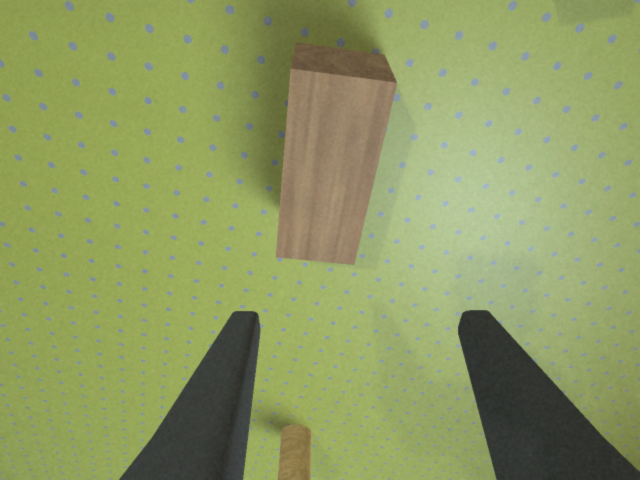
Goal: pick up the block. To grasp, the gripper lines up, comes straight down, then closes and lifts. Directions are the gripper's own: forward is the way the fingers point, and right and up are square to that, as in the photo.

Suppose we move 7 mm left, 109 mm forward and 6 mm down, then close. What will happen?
It's held firmly, and lifts cleanly.
